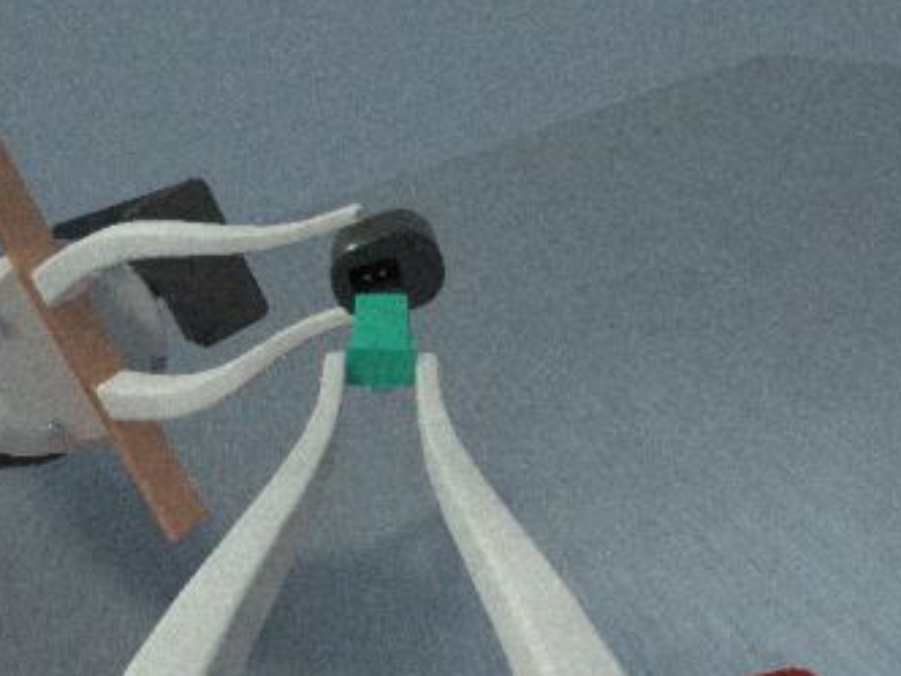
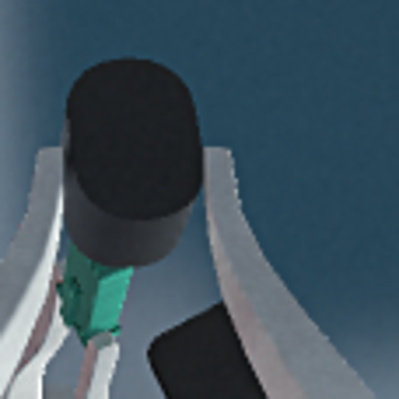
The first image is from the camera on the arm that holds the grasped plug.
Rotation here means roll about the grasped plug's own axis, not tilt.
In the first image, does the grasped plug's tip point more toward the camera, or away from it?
away
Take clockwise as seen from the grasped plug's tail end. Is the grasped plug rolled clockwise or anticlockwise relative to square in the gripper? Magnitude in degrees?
0°
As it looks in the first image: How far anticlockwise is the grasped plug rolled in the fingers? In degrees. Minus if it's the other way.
0
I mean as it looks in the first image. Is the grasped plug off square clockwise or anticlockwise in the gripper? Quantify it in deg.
0°
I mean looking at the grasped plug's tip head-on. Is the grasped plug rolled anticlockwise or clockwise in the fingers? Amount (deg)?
0°
